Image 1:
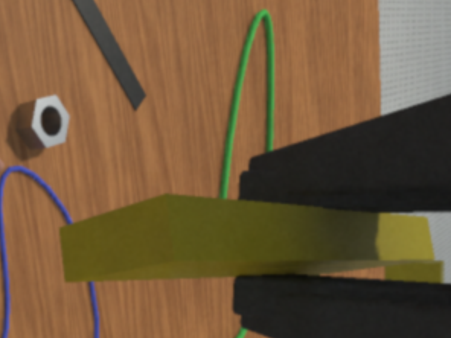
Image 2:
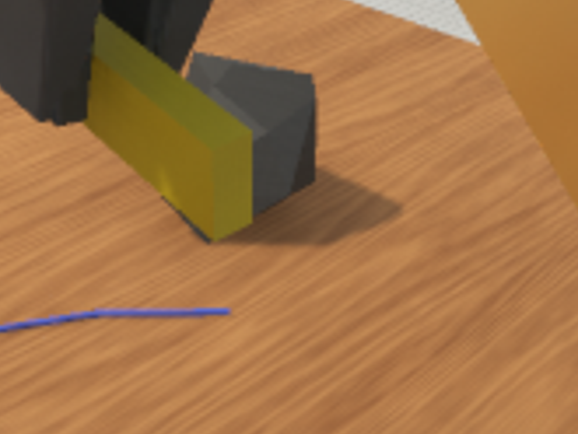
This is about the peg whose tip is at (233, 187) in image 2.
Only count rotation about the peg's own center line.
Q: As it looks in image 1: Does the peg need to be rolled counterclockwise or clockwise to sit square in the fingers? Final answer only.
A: Clockwise
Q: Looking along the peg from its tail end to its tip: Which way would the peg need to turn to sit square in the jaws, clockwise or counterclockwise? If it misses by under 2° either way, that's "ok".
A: Counterclockwise
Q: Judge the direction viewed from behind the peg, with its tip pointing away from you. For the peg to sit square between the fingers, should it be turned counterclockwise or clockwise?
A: Counterclockwise
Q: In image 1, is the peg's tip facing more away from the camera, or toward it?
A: Toward
